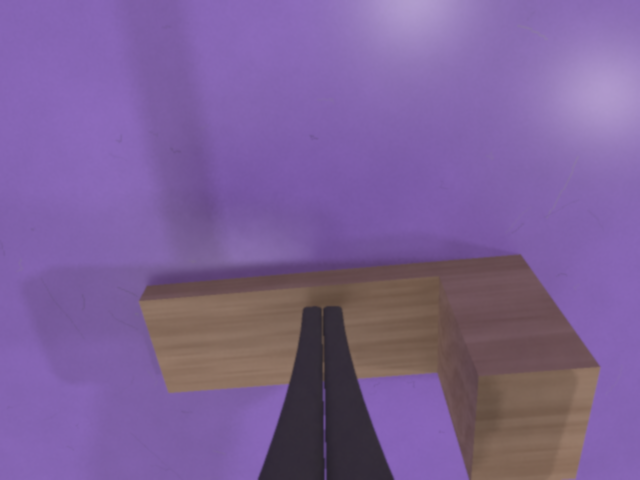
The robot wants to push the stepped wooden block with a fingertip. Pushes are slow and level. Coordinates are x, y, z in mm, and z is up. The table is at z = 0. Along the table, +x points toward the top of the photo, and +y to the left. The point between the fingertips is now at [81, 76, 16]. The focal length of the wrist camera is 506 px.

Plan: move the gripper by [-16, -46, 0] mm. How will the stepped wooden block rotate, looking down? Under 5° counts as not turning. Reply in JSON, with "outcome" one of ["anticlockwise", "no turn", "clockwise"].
{"outcome": "no turn"}
